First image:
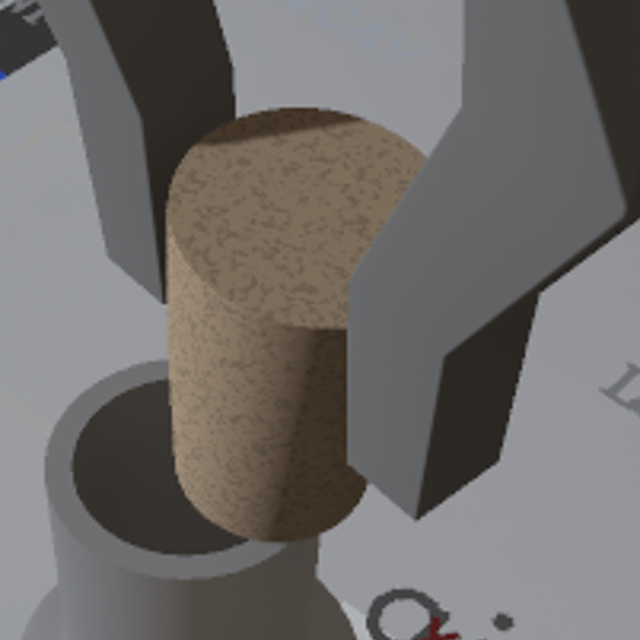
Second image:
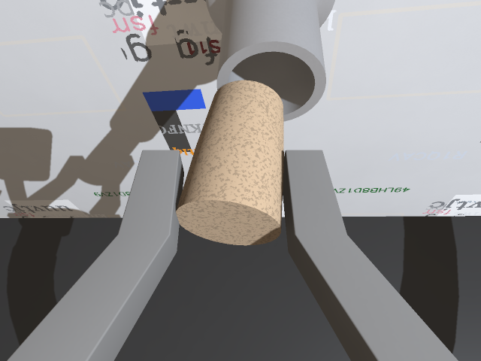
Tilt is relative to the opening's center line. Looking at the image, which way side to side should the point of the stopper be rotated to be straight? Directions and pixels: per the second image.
Left
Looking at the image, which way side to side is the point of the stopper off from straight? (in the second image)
Right
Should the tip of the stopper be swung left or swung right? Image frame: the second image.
It should be swung left.
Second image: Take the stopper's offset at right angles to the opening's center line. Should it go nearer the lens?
Yes
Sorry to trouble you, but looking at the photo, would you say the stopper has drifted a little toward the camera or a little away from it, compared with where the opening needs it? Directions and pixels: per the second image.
away
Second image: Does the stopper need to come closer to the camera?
Yes.
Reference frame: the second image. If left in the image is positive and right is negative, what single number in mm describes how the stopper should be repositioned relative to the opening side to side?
-7 mm
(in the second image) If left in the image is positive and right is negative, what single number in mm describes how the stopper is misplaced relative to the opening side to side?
+7 mm
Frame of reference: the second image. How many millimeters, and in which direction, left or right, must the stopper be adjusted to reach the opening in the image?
7 mm, right
